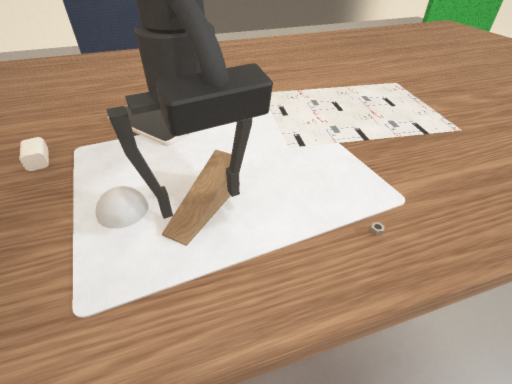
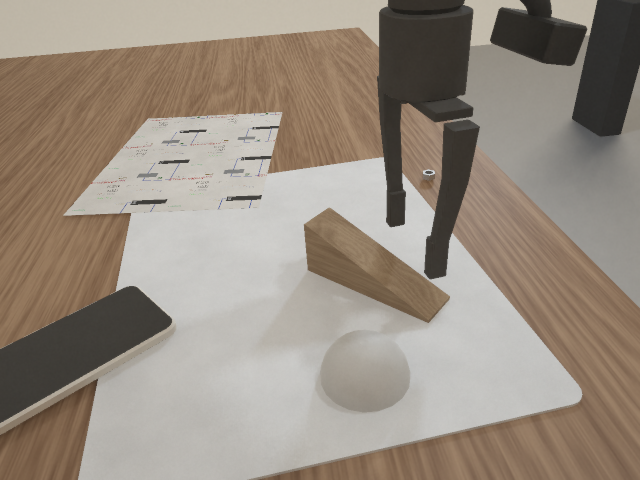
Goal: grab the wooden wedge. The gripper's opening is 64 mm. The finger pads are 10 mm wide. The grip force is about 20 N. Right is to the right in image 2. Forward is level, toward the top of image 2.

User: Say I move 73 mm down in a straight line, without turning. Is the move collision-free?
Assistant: No
